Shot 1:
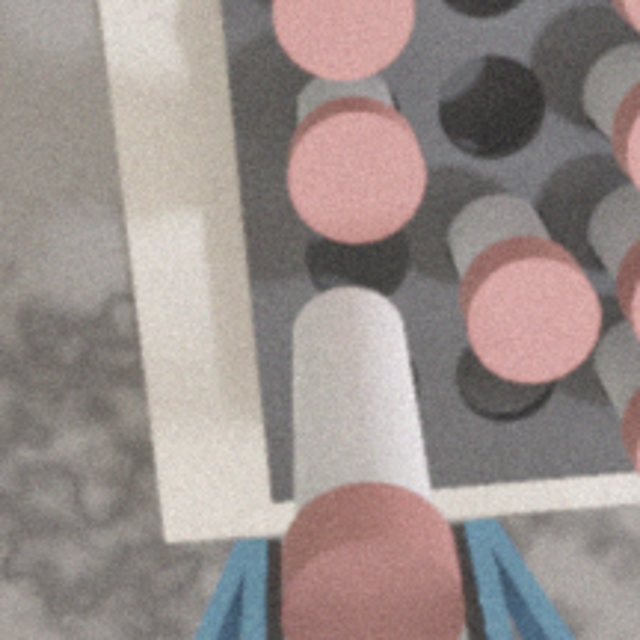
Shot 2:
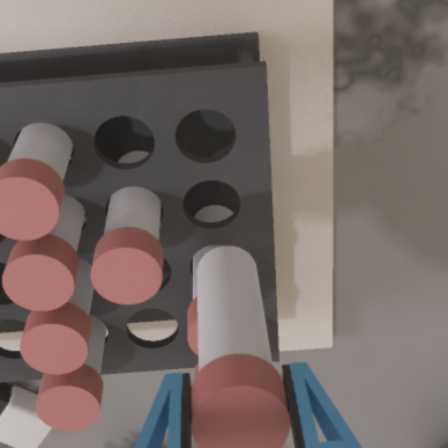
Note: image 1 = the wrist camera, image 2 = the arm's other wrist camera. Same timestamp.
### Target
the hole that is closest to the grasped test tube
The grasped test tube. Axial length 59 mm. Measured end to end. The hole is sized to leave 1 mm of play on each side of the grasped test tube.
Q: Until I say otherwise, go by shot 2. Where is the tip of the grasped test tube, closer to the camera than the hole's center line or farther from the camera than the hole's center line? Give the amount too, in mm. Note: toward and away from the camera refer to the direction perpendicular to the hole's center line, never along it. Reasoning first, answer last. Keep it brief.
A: Shot 2: tip at [226, 270], hole at [211, 205]
Shot 1: tip at [347, 332], hole at [357, 256]
Let g be the gap along the axis, d the offset away from shot 2's camera, and s the offset to the right in shot 2
s ≈ 3.3 mm
In shot 2 it looks 18.7 mm out along the axis: 0.56 g + 0.83 d - 0.01 s = 18.7
In shot 1 it looks 11.3 mm out along the axis: 0.37 g - 0.93 d - 0.07 s = 11.3
Solving: g = 32.6 mm, d = 0.6 mm
Final answer: 0.6 mm farther
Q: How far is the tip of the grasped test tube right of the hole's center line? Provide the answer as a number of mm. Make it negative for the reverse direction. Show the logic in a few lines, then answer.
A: Tip at [226, 270], hole at [211, 205]
Gap along the axis ≈ 32.9 mm
Pushed straight in, it lands at [221, 205]
Its miss has a component of 10.0 px right
Scale that way ≈ 3.04 px/mm
Offset = 10.0 / 3.04 = 3.3 mm
Final answer: 3.3
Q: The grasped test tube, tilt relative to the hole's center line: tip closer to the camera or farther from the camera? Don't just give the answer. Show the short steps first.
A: If it were straight, the grasped test tube would be seen about 39° from end-on
It's seen about 32° from end-on
Its tail end leans 39 - 32 = 7° closer to the camera, so its tip points farther from the camera
Final answer: Farther
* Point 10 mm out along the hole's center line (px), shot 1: [361, 278]
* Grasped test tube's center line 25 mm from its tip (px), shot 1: [356, 430]
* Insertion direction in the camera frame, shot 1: [-0.01, -0.22, 0.98]
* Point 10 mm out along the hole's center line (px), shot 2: [212, 222]
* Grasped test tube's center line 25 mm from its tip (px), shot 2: [231, 324]
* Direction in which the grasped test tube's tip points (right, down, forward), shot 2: [-0.02, -0.33, 0.94]
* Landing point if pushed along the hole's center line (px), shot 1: [339, 255]
